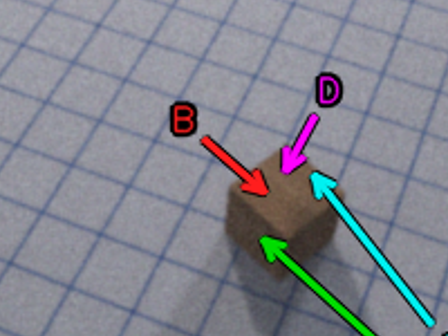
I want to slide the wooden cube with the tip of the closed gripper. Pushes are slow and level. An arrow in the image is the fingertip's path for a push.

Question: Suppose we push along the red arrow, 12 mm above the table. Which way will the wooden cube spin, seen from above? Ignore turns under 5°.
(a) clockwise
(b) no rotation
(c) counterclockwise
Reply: b
